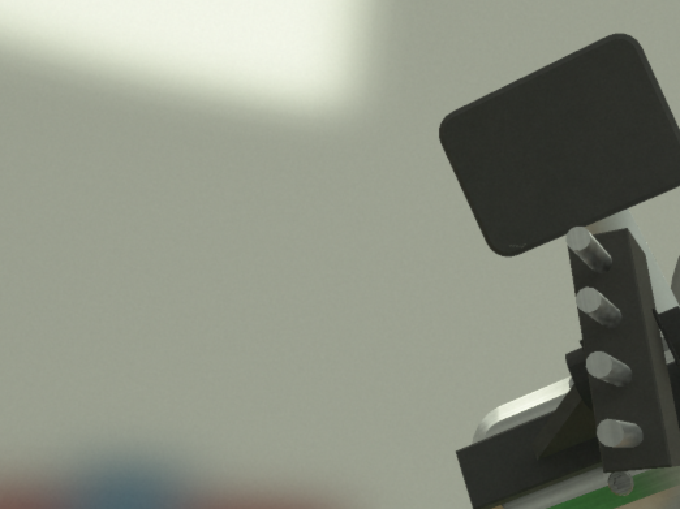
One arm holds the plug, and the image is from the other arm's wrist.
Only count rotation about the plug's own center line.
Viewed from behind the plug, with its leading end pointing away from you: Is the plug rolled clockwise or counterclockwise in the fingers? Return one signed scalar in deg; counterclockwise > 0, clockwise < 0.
15

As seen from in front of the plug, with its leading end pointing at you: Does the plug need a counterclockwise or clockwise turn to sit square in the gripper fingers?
counterclockwise

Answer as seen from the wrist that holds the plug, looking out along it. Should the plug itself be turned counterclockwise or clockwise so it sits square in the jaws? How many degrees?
clockwise, 15 deg
